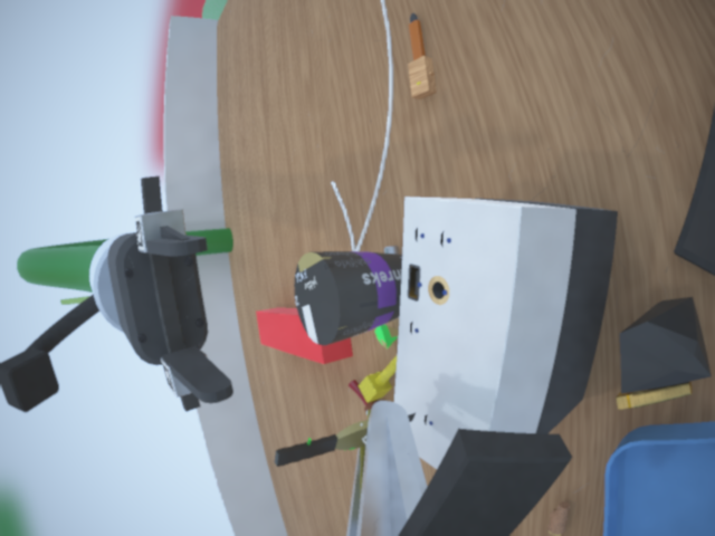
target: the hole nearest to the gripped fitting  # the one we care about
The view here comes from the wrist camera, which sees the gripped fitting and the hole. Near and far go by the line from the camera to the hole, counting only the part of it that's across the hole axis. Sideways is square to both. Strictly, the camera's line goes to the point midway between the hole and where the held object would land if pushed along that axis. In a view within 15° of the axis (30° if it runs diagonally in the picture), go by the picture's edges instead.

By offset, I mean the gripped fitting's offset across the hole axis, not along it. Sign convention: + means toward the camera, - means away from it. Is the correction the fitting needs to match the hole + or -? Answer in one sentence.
The correction is -.
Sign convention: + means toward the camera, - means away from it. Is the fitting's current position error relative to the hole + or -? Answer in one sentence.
The error is +.
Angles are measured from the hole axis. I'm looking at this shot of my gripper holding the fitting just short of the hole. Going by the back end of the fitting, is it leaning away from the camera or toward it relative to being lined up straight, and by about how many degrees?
Toward the camera, 4°
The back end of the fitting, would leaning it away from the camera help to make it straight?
Yes
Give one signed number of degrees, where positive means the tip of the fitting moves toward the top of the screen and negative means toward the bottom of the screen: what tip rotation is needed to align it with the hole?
4
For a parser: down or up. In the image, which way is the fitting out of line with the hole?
up
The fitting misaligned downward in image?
No
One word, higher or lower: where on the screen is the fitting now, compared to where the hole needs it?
higher
